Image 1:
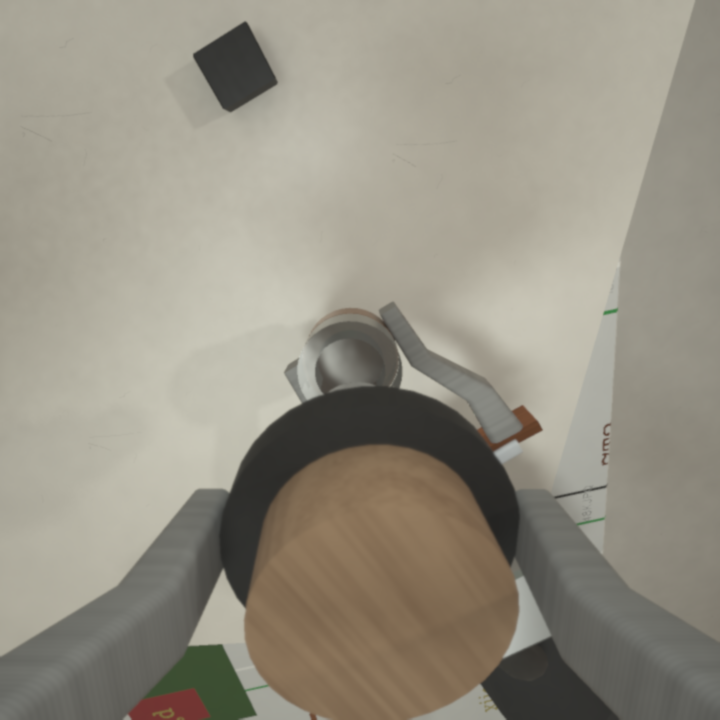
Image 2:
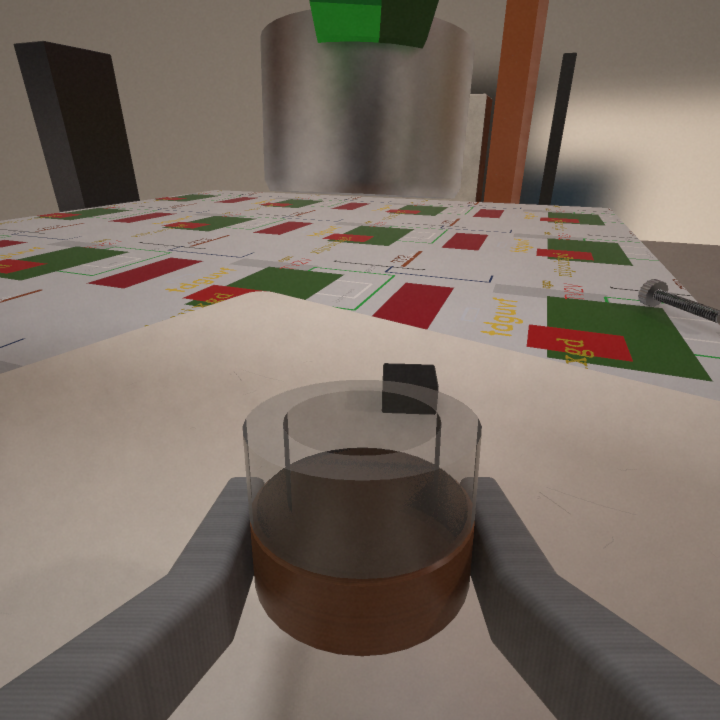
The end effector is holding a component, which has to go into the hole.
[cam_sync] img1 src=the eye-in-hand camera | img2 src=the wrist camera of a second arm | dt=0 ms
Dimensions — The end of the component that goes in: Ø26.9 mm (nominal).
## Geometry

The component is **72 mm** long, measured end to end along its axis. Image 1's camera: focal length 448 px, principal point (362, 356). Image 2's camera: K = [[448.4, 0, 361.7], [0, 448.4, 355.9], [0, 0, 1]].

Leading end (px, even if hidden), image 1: (356, 421)
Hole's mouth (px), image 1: (350, 372)
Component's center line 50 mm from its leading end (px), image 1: (371, 529)
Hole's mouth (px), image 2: (362, 417)
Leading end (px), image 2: (362, 194)
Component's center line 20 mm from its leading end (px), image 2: (368, 26)
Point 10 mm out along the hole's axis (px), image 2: (362, 362)
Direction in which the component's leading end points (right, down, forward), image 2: [-0.04, 0.94, 0.33]
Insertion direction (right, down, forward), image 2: [0.00, 0.96, 0.28]
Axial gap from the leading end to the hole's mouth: 3.61 cm
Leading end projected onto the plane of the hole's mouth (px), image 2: (362, 429)
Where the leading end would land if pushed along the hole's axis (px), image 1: (356, 382)
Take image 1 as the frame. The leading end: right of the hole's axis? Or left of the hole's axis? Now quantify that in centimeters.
Right, 0.26 cm
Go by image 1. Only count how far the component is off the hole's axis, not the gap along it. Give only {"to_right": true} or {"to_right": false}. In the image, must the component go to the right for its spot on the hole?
{"to_right": false}
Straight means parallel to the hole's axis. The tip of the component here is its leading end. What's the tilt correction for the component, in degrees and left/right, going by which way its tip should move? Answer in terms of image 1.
4° right
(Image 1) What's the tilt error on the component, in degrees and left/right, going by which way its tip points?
4° left
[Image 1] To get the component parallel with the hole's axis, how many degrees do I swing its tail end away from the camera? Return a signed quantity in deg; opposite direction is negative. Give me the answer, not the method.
-1
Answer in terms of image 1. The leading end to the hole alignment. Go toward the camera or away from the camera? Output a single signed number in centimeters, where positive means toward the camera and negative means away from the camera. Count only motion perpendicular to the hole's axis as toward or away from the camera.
0.39
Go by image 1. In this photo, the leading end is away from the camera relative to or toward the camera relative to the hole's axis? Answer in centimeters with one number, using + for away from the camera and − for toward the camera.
0.39
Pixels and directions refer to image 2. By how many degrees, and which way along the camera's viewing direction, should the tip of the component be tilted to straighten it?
3° toward the camera
